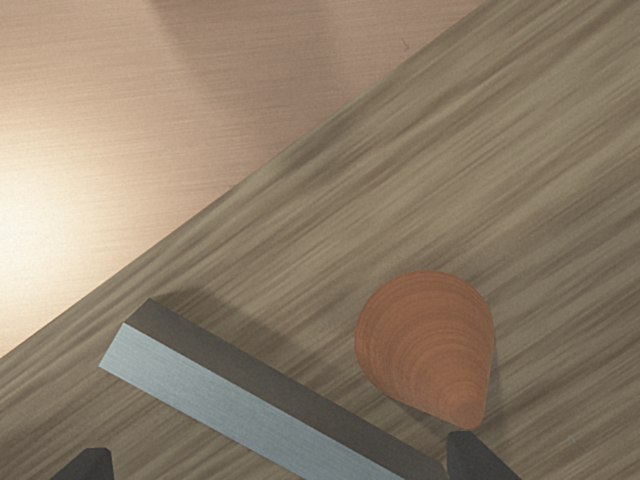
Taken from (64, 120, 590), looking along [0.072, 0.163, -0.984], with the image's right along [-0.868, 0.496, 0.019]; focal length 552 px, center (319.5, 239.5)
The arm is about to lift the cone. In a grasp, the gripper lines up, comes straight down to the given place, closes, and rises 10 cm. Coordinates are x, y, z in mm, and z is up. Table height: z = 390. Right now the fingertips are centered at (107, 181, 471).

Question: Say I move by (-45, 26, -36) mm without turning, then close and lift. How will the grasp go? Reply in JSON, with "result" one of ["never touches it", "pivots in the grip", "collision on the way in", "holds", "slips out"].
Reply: {"result": "holds"}
